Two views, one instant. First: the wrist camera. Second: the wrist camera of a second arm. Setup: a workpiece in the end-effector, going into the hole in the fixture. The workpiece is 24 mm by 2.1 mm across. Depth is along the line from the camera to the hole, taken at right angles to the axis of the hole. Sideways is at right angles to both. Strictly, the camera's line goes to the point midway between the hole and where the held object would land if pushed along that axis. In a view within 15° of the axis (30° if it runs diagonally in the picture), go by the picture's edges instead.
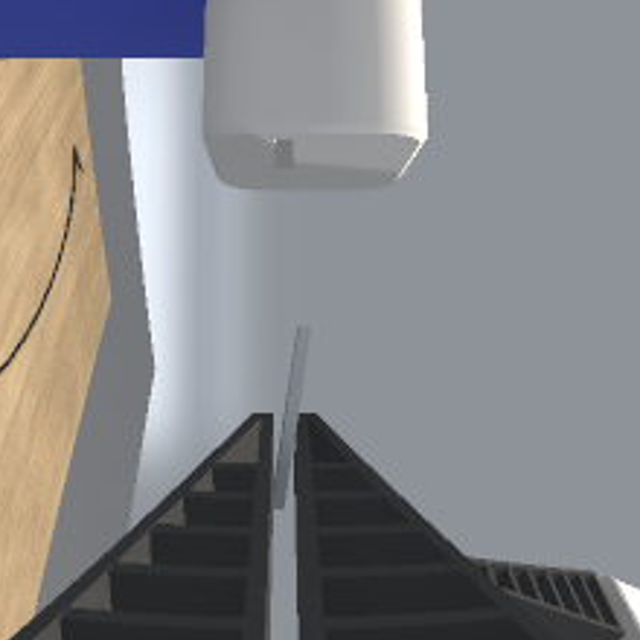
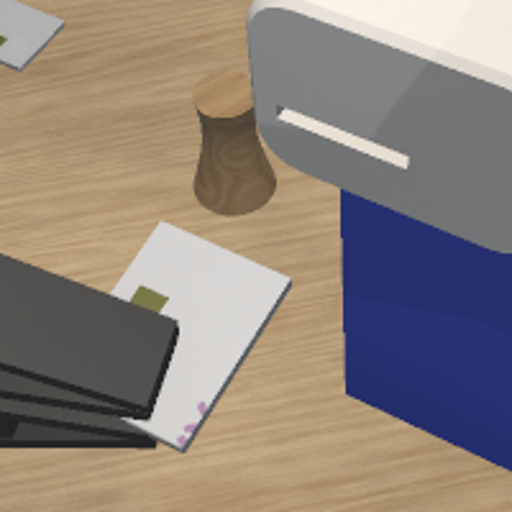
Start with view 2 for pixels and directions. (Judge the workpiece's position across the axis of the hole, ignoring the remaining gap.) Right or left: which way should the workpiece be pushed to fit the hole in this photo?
It should be pushed to the right.
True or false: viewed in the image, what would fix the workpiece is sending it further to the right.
True
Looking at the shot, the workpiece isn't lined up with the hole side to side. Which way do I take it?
Right
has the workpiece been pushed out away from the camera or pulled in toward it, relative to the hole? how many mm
pulled in toward the camera, 2 mm
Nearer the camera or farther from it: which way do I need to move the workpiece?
Farther from it.
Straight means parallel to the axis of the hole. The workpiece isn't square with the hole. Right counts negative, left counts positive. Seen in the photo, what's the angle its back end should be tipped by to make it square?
3°
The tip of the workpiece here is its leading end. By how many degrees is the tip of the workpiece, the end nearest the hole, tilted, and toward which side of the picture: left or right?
3° to the left
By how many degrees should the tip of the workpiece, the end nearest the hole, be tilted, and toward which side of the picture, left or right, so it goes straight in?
3° to the right
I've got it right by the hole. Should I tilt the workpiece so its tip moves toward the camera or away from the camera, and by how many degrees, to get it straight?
Tip away from the camera, 8°
